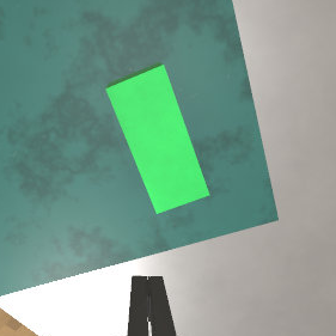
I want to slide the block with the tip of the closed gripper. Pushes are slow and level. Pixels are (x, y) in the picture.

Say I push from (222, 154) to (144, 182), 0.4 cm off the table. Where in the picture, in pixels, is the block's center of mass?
(157, 137)

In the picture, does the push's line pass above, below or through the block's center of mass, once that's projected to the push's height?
Below it

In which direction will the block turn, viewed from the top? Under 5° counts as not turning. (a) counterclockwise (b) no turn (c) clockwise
c
